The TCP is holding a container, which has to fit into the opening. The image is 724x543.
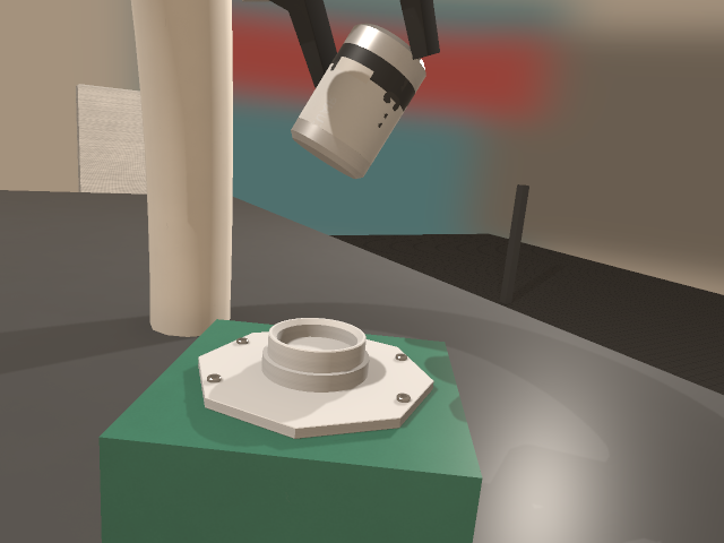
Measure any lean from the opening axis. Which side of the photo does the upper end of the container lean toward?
The right.
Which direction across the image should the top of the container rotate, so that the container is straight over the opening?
Left
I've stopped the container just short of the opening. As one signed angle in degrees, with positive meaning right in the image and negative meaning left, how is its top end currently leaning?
28°
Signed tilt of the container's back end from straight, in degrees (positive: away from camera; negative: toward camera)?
+7°
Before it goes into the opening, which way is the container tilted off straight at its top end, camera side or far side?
Far side
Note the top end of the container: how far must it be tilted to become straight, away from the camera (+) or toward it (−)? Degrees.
-7°
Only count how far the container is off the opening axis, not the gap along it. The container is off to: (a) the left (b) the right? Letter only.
a
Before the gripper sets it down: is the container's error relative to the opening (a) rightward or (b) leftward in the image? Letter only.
b
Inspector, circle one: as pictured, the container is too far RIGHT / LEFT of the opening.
Left
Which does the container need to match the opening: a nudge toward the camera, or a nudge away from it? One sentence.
It needs a nudge away from the camera.
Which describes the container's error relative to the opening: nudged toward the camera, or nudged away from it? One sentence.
It's nudged toward the camera.
